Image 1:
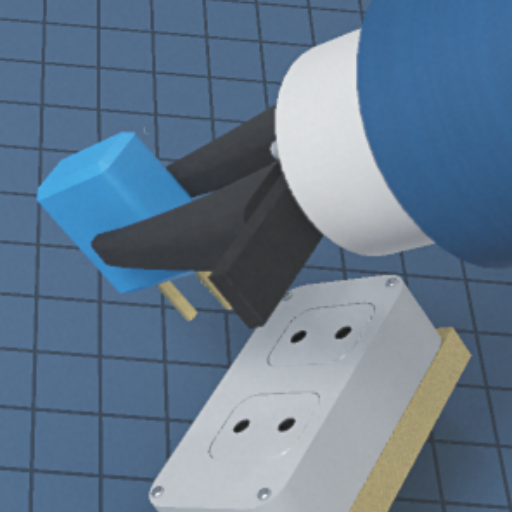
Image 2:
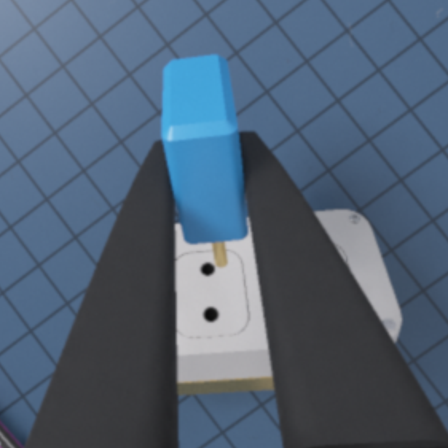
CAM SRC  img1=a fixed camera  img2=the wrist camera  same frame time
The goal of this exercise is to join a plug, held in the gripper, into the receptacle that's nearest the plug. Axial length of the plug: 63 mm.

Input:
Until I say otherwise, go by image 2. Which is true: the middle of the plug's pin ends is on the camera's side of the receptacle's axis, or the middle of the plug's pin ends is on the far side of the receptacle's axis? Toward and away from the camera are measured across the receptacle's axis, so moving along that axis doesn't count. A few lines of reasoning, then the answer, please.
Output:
Image 2: tip at (219, 239), receptacle at (209, 291)
Image 1: tip at (212, 311), receptacle at (263, 425)
Let g be the gap along the axis, d the offset away from image 2's camera, and s the offset to the right in image 2
s ≈ 6.6 mm
In image 2 it looks 15.4 mm out along the axis: 0.47 g + 0.88 d - 0.03 s = 15.4
In image 1 it looks 36.3 mm out along the axis: 0.86 g + 0.38 d + 0.34 s = 36.3
Solving: g = 41.6 mm, d = -4.5 mm
So: Camera's side
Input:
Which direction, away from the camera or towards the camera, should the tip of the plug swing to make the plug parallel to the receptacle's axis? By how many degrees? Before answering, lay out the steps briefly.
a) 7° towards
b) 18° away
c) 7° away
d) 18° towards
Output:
If it were straight, the plug would be seen about 33° from end-on
It's seen about 40° from end-on
Its tail end leans 40 - 33 = 7° away from the camera, so its tip points towards the camera
So: c
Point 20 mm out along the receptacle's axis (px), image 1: (229, 378)
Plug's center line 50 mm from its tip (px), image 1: (107, 192)
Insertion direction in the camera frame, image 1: [0.58, 0.77, 0.26]
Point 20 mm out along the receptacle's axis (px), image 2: (204, 264)
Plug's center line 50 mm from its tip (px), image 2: (201, 124)
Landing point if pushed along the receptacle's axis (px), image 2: (227, 299)
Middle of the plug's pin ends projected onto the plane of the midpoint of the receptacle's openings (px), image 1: (282, 409)
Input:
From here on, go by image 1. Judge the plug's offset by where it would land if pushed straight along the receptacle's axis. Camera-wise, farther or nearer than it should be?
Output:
Farther
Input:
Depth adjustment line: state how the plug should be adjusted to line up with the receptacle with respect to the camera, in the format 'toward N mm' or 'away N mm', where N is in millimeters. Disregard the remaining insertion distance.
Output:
toward 1.2 mm
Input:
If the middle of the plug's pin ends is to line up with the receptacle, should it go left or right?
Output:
Left
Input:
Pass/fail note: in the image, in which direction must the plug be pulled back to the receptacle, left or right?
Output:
Left
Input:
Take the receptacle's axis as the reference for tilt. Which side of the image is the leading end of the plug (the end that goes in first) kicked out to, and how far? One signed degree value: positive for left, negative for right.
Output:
-5°
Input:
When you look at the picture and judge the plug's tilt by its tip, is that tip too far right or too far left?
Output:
The tip is too far right.
